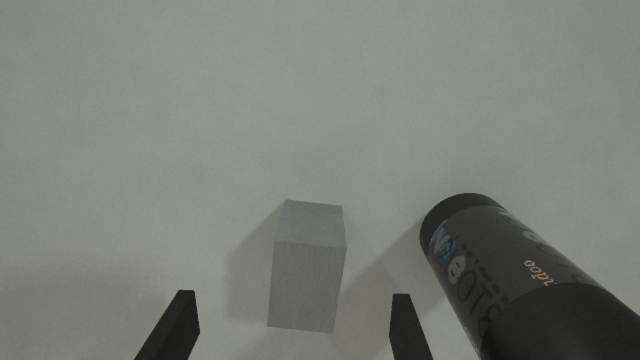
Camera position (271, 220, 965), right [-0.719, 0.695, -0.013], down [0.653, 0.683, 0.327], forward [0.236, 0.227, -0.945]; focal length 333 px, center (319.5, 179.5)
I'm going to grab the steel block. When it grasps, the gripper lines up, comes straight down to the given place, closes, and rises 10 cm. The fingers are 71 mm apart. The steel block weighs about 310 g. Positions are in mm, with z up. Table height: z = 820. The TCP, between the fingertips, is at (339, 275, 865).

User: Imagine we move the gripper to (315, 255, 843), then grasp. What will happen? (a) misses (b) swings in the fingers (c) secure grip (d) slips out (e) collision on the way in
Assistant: c
